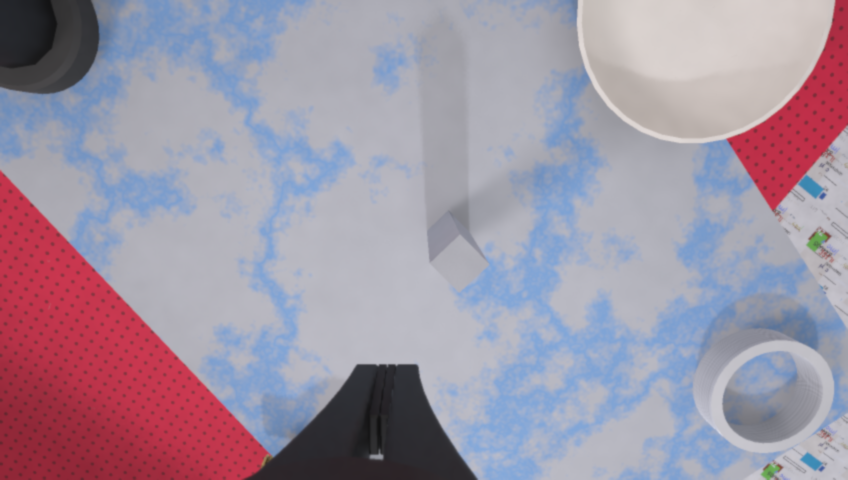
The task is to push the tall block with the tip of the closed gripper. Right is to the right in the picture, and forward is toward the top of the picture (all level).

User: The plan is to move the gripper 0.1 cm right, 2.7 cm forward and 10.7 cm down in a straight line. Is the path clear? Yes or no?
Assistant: Yes
